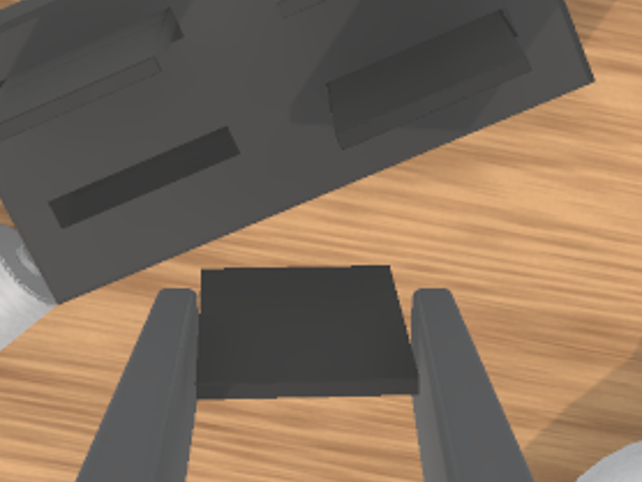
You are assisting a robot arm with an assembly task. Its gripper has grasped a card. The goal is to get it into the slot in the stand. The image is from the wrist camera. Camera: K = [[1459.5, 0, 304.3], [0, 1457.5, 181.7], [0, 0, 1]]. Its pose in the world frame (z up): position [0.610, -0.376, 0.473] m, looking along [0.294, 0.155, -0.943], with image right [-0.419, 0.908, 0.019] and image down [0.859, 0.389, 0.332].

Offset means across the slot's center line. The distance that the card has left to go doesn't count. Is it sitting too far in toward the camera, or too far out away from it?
Too far out away from it
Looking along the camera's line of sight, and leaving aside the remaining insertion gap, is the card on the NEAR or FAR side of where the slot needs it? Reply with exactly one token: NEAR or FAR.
FAR
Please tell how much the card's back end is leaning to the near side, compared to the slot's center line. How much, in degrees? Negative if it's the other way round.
0
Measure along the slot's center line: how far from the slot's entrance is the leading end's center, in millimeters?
10 mm
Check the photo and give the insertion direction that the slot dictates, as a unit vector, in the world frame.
[0.00, 0.00, -1.00]
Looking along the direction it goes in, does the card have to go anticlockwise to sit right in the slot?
Yes
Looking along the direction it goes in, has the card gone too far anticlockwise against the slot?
No
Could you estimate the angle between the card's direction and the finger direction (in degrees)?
3
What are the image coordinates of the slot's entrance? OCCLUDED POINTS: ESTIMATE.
(143, 178)
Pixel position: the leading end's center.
(295, 273)
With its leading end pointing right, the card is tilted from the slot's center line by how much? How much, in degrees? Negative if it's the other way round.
-2
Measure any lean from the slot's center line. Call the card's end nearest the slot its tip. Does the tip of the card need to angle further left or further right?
Further right
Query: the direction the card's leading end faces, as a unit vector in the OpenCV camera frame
[-0.05, -0.33, 0.94]
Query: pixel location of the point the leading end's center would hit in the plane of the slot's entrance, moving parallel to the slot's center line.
(294, 243)
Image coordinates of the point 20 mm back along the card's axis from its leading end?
(303, 341)
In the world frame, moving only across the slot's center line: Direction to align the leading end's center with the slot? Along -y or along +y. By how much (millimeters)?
22 mm -y
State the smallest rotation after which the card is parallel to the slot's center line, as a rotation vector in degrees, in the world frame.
[1, 1, 0]
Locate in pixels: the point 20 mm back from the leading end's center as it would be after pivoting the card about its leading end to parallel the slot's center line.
(298, 341)
